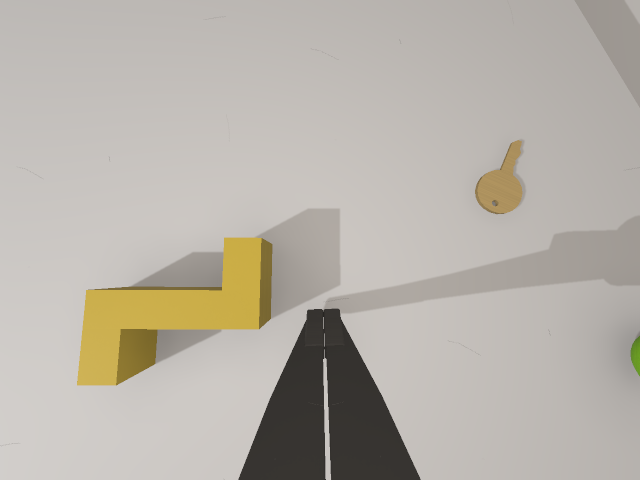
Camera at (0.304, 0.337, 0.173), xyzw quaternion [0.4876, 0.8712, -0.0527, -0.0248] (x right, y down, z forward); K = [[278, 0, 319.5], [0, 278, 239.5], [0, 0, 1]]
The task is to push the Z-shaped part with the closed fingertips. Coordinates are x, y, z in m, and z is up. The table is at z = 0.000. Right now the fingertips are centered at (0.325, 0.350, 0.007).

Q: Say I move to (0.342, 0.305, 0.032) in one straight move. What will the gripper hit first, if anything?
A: The Z-shaped part

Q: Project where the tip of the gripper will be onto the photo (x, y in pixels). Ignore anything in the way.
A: (226, 304)

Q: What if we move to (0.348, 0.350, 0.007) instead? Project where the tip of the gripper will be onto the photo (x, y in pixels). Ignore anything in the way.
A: (302, 350)
